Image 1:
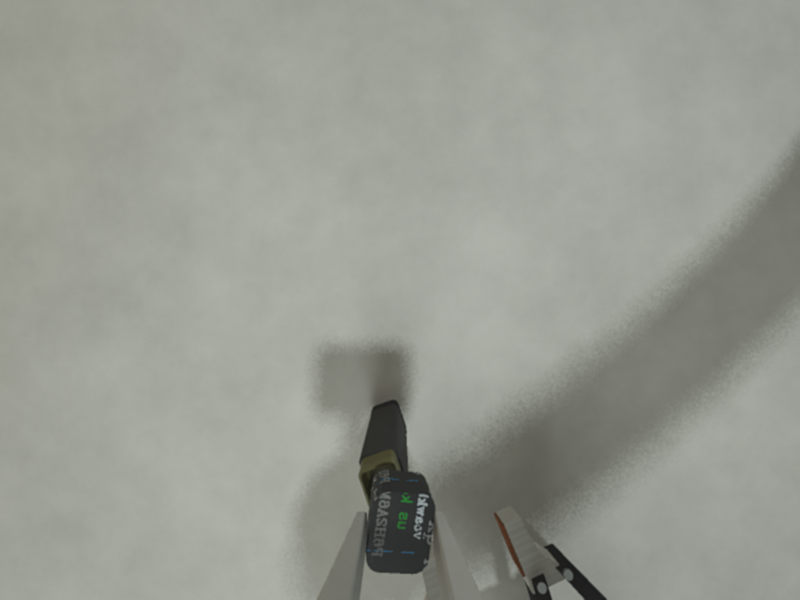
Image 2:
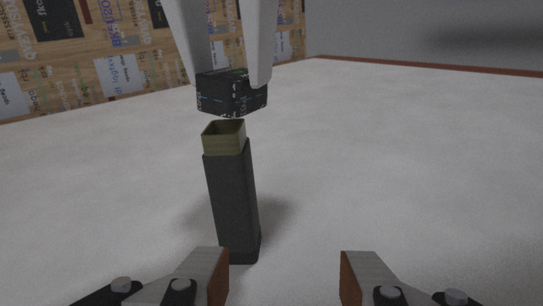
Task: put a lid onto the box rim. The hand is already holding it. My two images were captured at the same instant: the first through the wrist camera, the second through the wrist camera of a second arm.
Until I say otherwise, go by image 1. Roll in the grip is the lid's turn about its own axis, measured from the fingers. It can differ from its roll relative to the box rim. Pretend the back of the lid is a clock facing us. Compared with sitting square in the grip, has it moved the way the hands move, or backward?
It has moved the way the hands move, 8°.
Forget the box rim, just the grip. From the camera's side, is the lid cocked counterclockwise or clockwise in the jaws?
clockwise
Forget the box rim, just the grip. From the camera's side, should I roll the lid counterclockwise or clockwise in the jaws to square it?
counterclockwise
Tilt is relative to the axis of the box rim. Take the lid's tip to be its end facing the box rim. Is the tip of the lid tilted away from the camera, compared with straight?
Yes
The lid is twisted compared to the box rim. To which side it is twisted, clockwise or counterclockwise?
Clockwise
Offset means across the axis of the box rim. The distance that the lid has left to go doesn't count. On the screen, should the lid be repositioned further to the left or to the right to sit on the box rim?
It should be repositioned further to the left.
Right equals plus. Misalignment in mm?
6.6 mm
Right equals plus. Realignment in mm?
-6.6 mm
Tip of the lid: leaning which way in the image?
Left
